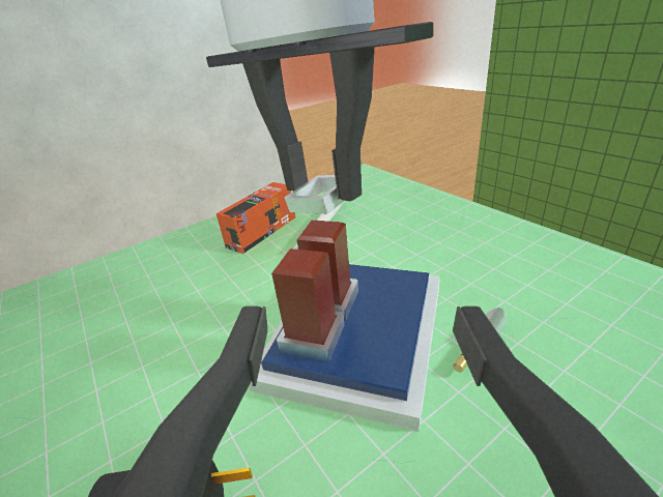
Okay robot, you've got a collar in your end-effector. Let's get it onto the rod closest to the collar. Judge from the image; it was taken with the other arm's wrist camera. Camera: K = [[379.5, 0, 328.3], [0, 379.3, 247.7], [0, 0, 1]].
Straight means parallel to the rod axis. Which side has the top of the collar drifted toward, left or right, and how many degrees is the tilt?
Left, 11.6°
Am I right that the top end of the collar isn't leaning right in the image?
Yes
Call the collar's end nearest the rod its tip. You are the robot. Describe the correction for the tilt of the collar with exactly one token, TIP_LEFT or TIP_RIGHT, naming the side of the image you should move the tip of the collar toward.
TIP_LEFT
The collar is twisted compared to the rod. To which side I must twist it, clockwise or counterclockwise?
Counterclockwise
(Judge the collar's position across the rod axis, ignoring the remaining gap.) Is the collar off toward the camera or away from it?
away
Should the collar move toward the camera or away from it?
toward
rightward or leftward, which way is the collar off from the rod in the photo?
rightward
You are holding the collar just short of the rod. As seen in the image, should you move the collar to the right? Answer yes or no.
No
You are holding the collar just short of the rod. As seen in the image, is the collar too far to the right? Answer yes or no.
Yes
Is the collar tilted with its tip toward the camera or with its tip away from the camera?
It's tilted 4.7° with its tip toward the camera.
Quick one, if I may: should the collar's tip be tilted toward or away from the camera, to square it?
Away
